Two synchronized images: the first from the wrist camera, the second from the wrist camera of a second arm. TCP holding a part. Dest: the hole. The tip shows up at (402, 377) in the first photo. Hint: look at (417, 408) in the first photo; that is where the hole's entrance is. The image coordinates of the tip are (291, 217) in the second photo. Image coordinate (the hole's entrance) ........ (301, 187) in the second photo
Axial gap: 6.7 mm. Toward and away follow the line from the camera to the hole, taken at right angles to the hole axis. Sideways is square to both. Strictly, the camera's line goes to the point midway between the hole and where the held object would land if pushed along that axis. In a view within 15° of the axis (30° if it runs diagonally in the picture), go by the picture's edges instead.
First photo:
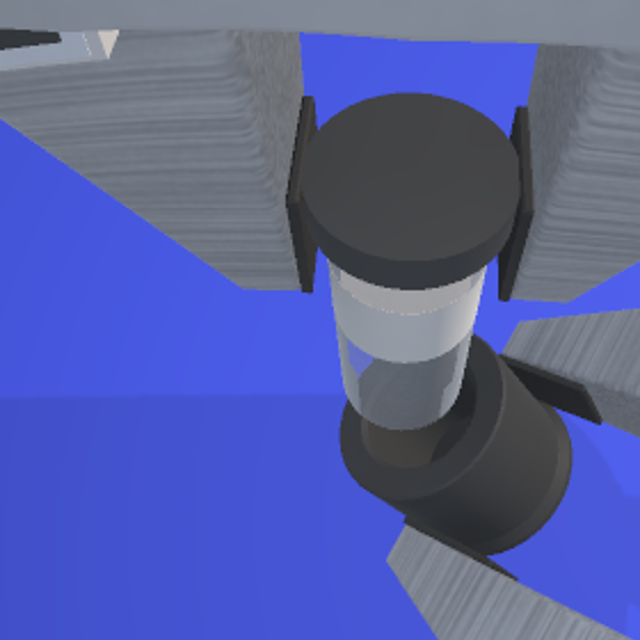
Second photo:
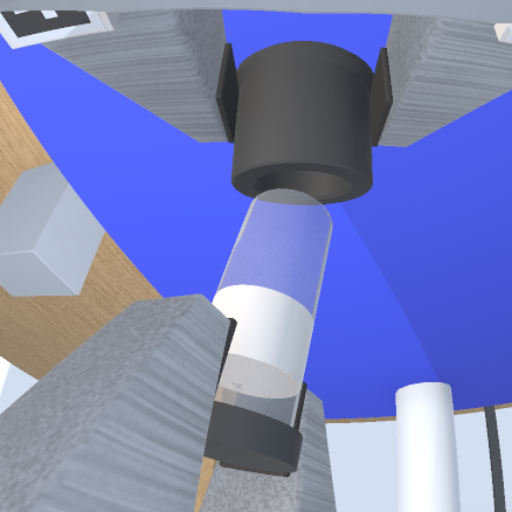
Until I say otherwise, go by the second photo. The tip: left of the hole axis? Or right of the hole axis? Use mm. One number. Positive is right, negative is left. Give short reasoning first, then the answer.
Tip at (291, 217), hole at (301, 187)
Gap along the axis ≈ 6.7 mm
Pushed straight in, it lands at (291, 187)
Its miss has a component of 9.9 px left
Scale that way ≈ 4.68 px/mm
Offset = 9.9 / 4.68 = 2.1 mm
Answer: -2.1

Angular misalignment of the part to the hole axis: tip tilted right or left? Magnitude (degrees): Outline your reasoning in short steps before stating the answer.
Tip at (291, 217)
30 mm back along its center line: (254, 346)
If it were straight, that would be at (289, 362)
The difference has a component of 30.3 px left
At about 5.43 px/mm, that's 30.3 / 5.43 = 5.6 mm
Its back end leans asin(5.6 / 30) = 11° that way, so its tip points right
Answer: 11° right

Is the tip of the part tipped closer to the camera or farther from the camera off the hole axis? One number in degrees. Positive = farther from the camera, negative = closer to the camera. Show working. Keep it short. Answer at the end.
If it were straight, the part would be seen about 77° from end-on
It's seen about 47° from end-on
Its back end leans 77 - 47 = 30° closer to the camera, so its tip points farther from the camera
Answer: +30
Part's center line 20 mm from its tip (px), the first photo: (404, 313)
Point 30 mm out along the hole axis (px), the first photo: (302, 308)
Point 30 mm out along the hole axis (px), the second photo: (299, 330)
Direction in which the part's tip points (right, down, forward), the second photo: [0.15, -0.73, 0.67]
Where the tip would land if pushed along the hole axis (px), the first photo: (423, 397)
